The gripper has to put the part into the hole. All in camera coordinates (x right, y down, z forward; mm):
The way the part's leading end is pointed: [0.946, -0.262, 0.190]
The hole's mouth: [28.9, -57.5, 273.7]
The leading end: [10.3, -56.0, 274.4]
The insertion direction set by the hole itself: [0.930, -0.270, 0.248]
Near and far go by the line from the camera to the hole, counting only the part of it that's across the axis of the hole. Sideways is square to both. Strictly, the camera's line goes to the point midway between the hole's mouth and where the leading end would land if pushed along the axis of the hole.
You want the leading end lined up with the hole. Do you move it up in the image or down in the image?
Down
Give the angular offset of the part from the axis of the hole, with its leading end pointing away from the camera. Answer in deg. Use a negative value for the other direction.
-3
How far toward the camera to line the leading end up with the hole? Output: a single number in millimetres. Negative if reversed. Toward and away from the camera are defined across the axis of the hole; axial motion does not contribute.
5.7
